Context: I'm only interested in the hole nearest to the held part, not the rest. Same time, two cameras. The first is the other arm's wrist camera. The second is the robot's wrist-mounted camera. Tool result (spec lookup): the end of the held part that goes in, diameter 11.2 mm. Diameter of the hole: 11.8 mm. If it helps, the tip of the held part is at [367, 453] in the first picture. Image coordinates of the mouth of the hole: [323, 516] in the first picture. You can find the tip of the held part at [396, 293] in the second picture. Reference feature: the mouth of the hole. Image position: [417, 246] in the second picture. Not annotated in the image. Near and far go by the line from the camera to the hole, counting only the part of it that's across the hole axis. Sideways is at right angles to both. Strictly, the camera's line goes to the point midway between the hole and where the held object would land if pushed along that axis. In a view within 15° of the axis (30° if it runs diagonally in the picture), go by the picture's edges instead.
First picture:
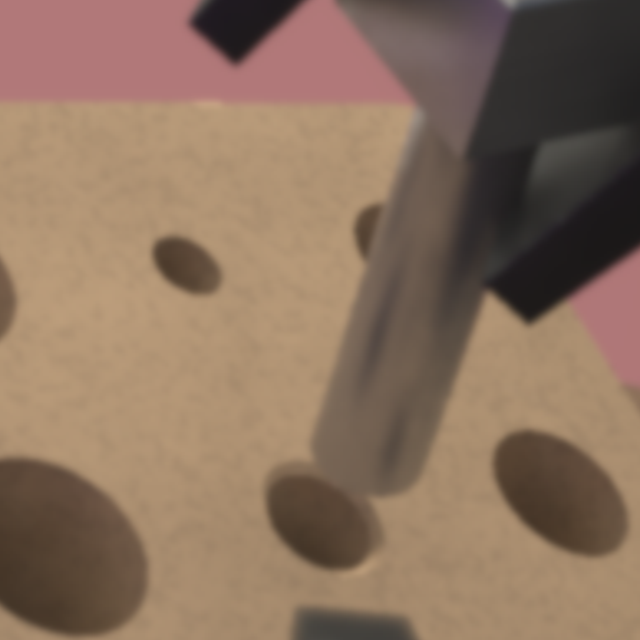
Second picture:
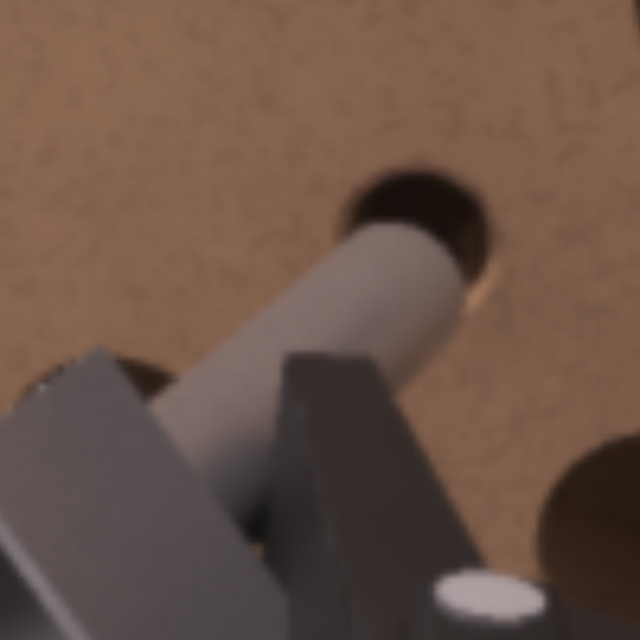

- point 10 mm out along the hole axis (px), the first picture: [372, 455]
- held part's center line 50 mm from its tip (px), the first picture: [503, 49]
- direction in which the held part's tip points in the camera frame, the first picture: [-0.15, 0.74, 0.66]
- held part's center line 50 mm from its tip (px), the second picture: [80, 584]
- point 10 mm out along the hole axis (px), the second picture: [406, 284]
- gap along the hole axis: 10 mm
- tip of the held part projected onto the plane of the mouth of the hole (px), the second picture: [407, 253]
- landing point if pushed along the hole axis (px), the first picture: [315, 517]

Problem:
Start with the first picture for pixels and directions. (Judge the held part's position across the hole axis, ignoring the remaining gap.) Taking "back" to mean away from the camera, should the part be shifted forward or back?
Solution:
back

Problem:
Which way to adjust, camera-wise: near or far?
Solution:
Far.

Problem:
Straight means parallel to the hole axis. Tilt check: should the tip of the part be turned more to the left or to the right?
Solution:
left

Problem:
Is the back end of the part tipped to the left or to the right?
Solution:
left

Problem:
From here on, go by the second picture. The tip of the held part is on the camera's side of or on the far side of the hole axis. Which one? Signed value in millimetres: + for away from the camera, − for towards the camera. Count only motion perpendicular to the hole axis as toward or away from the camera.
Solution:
1
